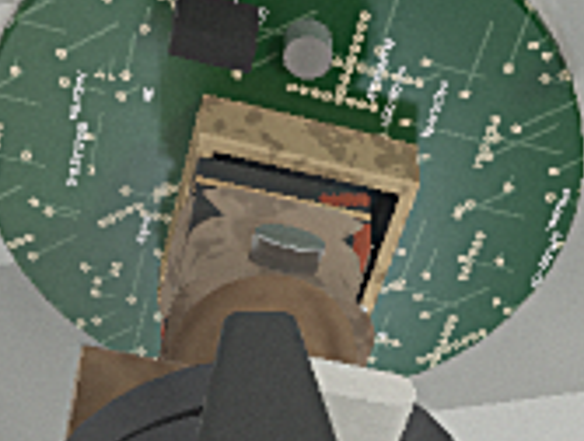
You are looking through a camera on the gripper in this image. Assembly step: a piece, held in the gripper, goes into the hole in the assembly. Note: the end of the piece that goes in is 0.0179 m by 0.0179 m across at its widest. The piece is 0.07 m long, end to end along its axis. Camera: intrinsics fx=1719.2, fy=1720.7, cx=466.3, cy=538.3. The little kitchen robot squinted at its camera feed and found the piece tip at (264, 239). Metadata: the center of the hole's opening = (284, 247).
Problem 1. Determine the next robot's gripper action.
Move the piece 2.2 mm right and 3.9 mm to the far side. Then guide it straight in.

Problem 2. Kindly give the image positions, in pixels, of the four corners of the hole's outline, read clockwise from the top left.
(212, 150), (401, 194), (349, 334), (173, 297)

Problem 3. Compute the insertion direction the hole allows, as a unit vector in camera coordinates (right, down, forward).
[-0.06, -0.74, 0.67]

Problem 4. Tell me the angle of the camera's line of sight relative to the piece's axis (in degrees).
38°

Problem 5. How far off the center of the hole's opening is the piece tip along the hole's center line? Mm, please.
3.6 mm

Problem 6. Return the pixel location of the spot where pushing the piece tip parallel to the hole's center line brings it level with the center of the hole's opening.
(265, 217)

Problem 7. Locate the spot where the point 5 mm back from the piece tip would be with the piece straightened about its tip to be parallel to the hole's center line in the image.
(264, 269)
